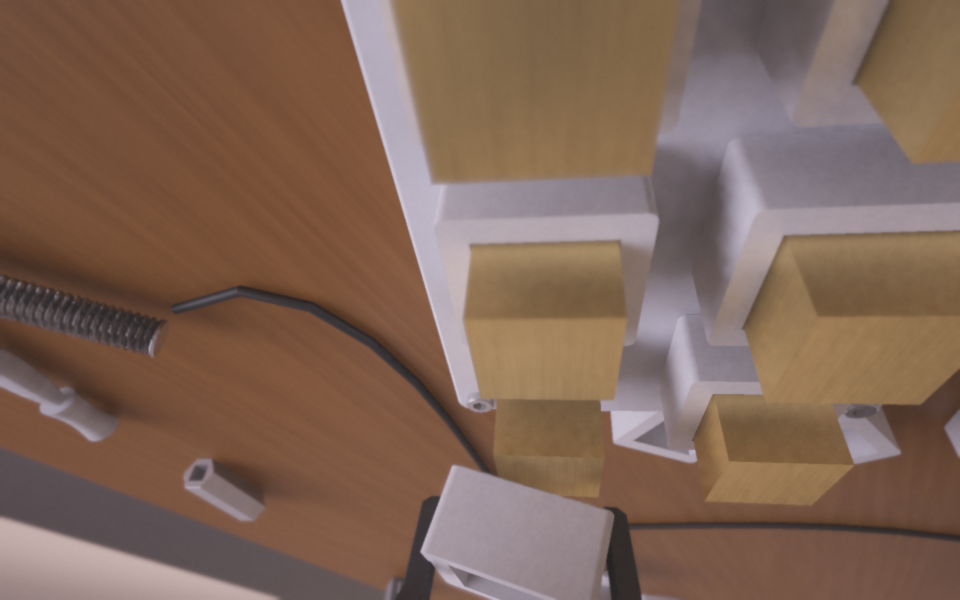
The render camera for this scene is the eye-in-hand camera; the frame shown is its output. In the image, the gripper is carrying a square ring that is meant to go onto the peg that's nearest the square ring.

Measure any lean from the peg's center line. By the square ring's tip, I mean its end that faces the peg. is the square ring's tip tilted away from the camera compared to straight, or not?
no
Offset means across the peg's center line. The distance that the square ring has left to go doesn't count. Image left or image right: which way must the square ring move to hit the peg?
Image right
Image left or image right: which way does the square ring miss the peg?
Image left
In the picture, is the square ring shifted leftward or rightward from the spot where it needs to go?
It's shifted leftward.
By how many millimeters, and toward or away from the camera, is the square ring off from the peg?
4.0 mm away from the camera.
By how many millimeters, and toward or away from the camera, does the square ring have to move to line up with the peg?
4.0 mm toward the camera.
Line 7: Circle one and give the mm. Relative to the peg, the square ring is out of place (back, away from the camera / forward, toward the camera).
Back, away from the camera, 4.0 mm
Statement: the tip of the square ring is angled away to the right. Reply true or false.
true
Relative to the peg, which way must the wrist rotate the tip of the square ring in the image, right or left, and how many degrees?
Left, 15 degrees
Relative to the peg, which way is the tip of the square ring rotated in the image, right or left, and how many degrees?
Right, 15 degrees
